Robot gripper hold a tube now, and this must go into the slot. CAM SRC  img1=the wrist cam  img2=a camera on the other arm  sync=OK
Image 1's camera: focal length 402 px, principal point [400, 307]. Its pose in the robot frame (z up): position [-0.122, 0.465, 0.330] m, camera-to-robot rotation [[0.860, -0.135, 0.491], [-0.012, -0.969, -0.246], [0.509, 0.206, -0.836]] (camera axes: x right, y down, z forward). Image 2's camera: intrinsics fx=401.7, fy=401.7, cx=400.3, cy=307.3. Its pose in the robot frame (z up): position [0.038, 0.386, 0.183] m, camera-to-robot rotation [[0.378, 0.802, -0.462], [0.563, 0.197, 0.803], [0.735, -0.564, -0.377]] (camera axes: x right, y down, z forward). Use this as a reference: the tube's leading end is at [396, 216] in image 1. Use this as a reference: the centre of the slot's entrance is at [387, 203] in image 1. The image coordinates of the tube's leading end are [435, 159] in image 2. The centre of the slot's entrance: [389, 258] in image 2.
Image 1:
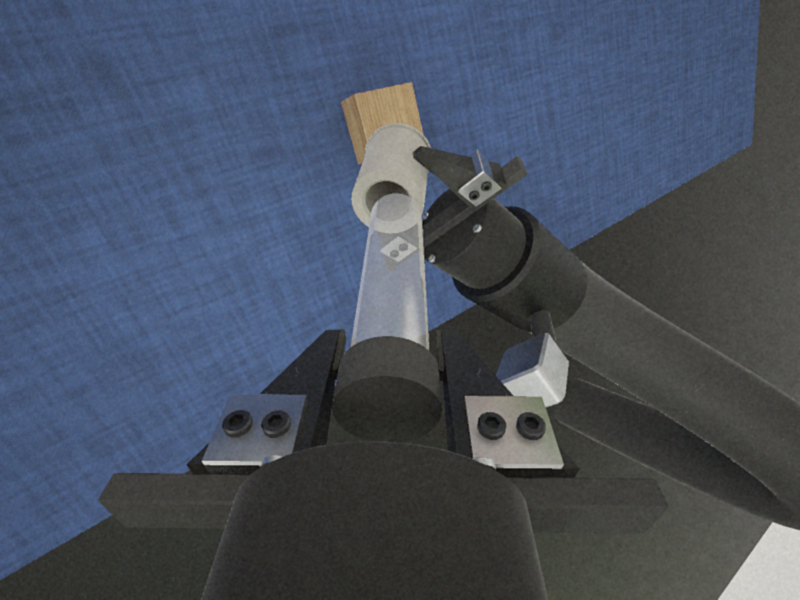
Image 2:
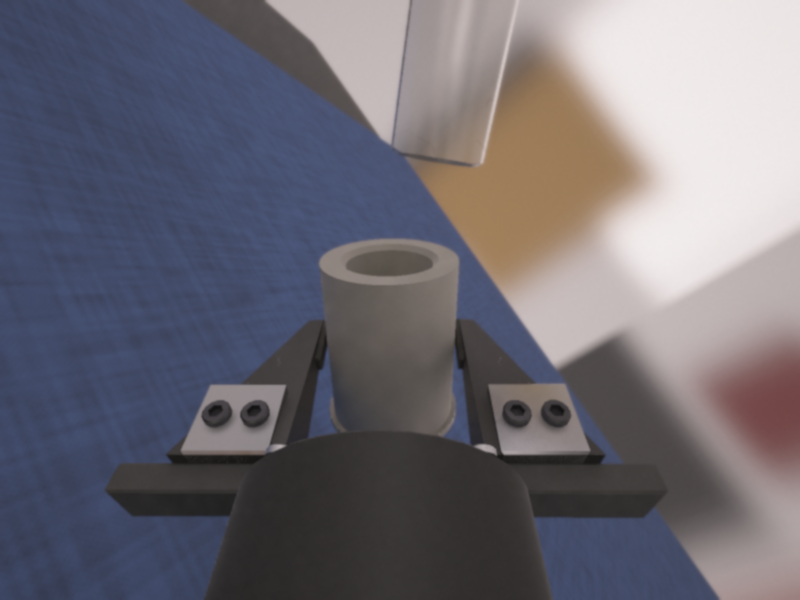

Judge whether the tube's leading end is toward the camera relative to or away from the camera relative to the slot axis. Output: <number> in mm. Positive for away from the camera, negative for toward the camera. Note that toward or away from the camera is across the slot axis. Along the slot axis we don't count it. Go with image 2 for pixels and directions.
1

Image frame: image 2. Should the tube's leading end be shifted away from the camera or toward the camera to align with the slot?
Toward

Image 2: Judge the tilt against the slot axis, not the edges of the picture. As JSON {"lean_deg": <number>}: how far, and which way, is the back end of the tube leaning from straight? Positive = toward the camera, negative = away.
{"lean_deg": -2}

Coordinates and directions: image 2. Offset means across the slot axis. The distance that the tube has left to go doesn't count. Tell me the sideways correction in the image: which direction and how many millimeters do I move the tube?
Left, 12 mm
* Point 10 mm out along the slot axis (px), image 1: [384, 214]
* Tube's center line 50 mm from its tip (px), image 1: [393, 282]
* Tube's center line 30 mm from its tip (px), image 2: [462, 8]
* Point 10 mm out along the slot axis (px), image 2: [388, 220]
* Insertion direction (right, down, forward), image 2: [0.01, 0.90, 0.44]
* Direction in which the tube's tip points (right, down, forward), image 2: [-0.15, 0.90, 0.41]
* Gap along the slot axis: 24 mm
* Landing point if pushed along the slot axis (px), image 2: [433, 256]
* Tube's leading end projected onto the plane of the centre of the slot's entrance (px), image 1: [402, 187]

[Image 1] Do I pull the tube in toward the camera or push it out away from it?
Push it out away from the camera, 10 mm.

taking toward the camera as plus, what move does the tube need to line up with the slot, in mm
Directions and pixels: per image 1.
-10 mm
